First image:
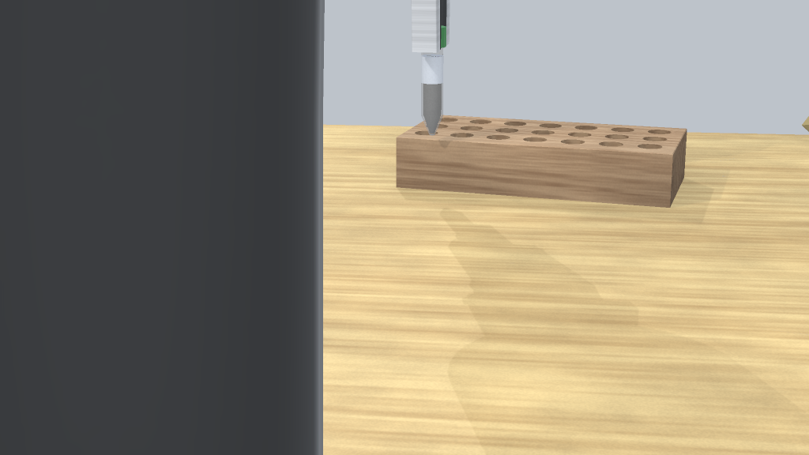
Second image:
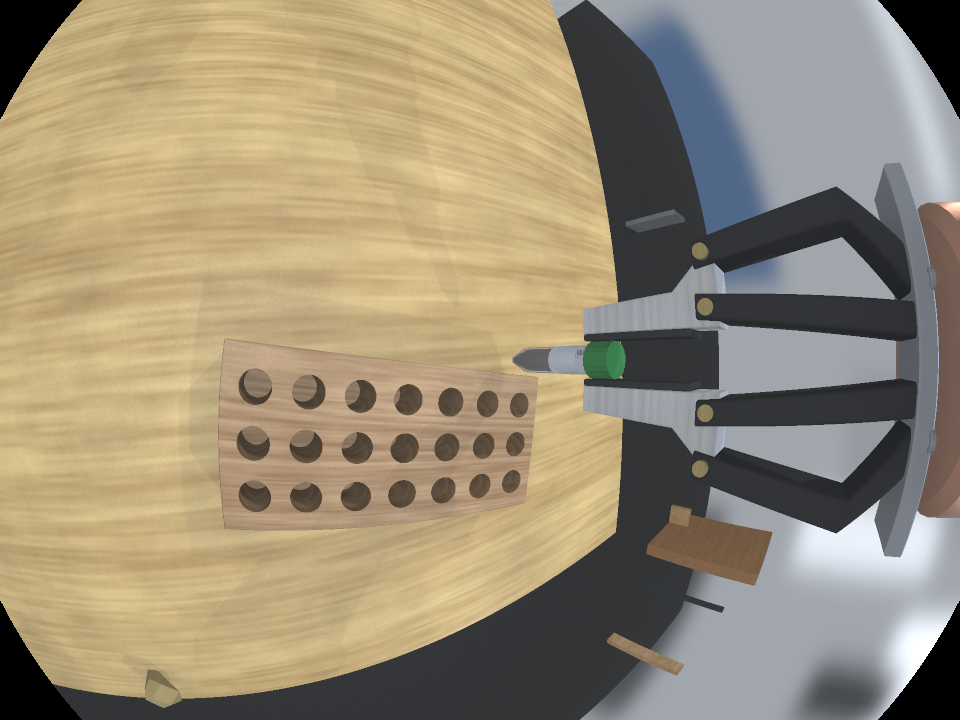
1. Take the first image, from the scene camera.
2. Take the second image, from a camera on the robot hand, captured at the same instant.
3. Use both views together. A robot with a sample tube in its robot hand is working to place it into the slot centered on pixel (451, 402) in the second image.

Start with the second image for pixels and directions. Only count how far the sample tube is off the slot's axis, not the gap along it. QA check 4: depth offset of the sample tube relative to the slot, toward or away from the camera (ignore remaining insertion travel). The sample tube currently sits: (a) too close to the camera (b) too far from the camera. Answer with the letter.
b
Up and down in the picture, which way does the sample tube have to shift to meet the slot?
Down
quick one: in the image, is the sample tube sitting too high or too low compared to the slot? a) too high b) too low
a
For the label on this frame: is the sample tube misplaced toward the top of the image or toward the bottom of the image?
Top
